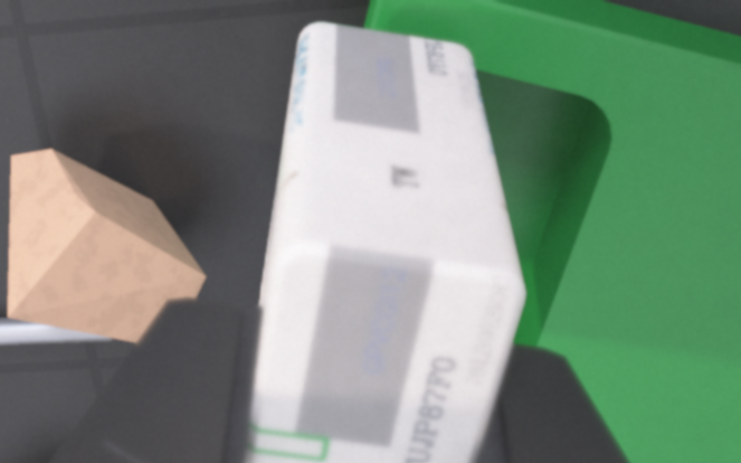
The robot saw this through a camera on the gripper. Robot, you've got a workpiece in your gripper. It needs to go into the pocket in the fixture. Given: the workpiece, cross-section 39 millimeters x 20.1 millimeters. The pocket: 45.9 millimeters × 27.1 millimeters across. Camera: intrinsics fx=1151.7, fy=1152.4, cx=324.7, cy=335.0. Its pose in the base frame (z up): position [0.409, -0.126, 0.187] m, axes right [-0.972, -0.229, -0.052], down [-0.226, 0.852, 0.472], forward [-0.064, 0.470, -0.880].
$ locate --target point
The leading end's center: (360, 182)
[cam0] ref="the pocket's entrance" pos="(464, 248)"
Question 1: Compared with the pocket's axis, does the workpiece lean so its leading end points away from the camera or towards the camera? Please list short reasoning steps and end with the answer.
If it were straight, the workpiece would be seen about 21° from end-on
It's seen about 27° from end-on
Its back end leans 27 - 21 = 6° away from the camera, so its leading end points towards the camera
So: Towards

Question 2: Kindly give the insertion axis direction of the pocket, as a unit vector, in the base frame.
[0.00, 0.00, -1.00]

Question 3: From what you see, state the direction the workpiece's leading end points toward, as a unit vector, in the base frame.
[0.06, -0.11, -0.99]

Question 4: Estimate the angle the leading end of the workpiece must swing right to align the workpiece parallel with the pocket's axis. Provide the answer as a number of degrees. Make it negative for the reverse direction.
1

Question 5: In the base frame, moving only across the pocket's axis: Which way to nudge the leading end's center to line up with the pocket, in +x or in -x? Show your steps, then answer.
Move right ≈ 12.8 mm, along [-0.95, -0.30, 0.00]
Move away from the camera ≈ 11.6 mm, along [-0.30, 0.95, 0.00]
x: 12.8 × -0.95 + 11.6 × -0.3 = -15.6 mm
So: -x

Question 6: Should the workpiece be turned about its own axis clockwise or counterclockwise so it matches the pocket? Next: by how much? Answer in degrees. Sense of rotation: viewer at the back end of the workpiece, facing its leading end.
4° clockwise

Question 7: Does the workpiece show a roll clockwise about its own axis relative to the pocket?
No

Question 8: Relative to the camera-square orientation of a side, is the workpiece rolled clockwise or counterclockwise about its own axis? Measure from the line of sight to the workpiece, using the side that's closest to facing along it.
Clockwise

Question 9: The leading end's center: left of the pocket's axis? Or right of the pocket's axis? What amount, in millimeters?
12.8 mm left

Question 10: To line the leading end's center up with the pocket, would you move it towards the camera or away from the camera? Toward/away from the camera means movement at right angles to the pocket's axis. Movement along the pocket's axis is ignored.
Away

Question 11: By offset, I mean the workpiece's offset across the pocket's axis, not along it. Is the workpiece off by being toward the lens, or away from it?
Toward the lens, 11.6 mm.

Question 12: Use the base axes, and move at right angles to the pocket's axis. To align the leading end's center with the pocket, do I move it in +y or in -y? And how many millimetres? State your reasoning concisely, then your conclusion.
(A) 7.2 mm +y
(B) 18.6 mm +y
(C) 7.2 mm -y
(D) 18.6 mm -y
Move right ≈ 12.8 mm, along [-0.95, -0.30, 0.00]
Move away from the camera ≈ 11.6 mm, along [-0.30, 0.95, 0.00]
y: 12.8 × -0.3 + 11.6 × 0.95 = 7.2 mm
So: A

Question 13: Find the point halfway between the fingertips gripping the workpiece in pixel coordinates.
(364, 339)

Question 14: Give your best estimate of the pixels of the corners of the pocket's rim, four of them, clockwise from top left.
(411, 52), (625, 106), (510, 415), (323, 372)

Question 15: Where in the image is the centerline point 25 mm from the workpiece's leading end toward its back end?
(361, 293)

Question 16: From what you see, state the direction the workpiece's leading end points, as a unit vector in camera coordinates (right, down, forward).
[0.02, -0.57, 0.82]

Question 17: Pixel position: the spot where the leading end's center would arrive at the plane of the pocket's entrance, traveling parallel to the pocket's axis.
(361, 169)

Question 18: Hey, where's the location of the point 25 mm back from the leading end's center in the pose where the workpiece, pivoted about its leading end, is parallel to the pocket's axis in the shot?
(354, 268)
